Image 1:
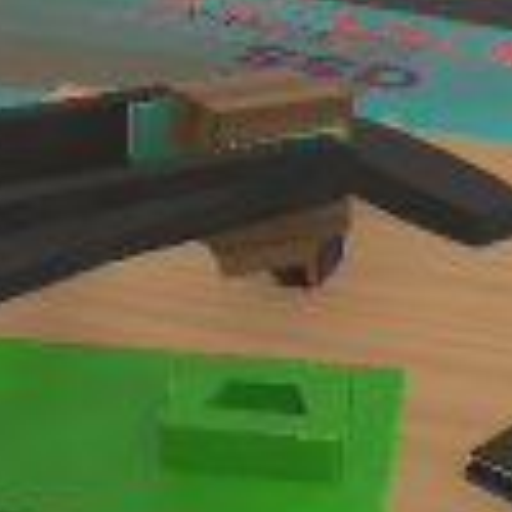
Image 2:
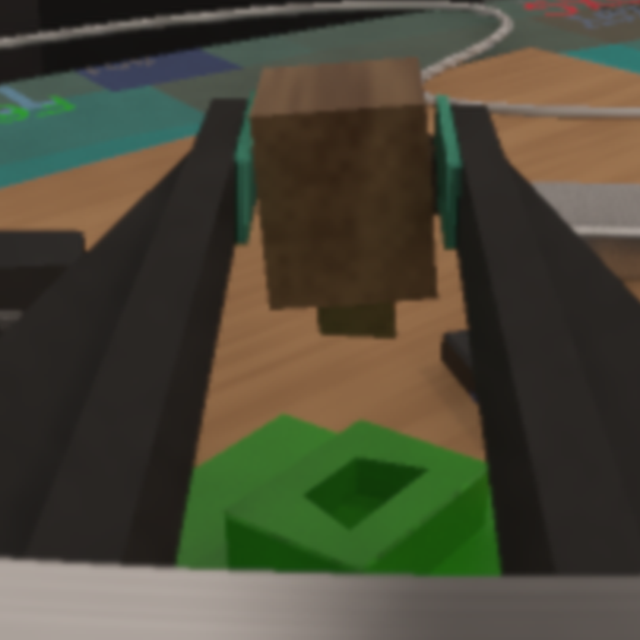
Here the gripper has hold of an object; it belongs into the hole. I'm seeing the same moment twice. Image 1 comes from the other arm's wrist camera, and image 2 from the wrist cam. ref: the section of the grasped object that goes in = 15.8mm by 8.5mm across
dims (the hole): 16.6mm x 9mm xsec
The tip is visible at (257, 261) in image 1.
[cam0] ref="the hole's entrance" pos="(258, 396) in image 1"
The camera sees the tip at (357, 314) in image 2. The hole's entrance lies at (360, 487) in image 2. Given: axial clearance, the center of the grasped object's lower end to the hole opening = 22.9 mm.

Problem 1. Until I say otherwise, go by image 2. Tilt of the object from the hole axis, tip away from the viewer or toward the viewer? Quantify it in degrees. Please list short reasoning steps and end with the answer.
If it were straight, the object would be seen about 65° from end-on
It's seen about 67° from end-on
Its top leans 67 - 65 = 2° away from the viewer, so its tip points toward the viewer
So: Toward, 2 degrees
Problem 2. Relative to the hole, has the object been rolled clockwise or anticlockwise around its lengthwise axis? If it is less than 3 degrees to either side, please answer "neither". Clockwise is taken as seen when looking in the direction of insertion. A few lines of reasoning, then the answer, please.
Across its tip, its midline runs from (321, 316) to (393, 311)
Matched to the hole, that would run from (329, 307) to (387, 320)
So it's rolled about 36° anticlockwise
So: Anticlockwise
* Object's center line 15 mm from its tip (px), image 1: (257, 164)
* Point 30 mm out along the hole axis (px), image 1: (259, 218)
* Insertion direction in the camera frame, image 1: [0.01, 0.85, 0.53]
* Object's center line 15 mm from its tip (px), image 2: (347, 186)
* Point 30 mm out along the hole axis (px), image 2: (359, 255)
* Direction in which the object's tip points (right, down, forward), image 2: [0.08, 0.94, 0.32]
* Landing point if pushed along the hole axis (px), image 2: (358, 488)
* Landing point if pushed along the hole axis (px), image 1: (256, 396)
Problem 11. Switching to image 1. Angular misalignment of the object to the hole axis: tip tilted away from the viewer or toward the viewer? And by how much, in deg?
Toward, 4 degrees
